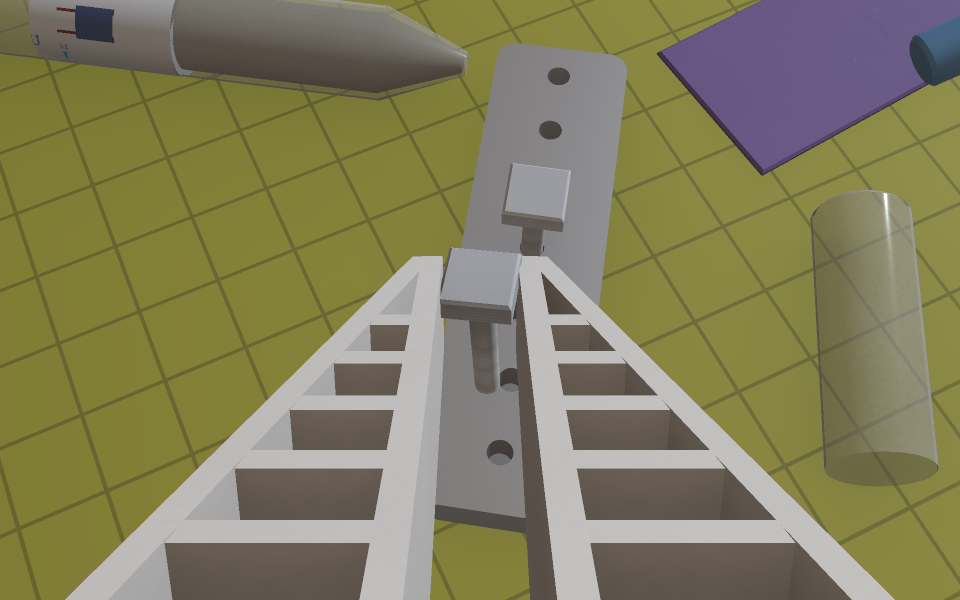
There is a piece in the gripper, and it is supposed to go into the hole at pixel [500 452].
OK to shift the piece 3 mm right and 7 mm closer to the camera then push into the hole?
Not yet. Tilt the piece's top 3 degrees right and 12 degrees closer to the camera, pivoting on its bottom. Then make that move, and guide it straight in.

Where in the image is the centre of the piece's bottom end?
[487, 383]

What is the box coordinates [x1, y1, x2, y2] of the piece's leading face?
[474, 372, 500, 393]

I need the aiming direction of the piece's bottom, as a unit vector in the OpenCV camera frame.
[0.05, 0.63, 0.78]

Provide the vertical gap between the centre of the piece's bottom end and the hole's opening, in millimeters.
15 mm

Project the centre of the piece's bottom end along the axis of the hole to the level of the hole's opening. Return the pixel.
[486, 415]

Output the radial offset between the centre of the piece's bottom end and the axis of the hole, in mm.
7 mm
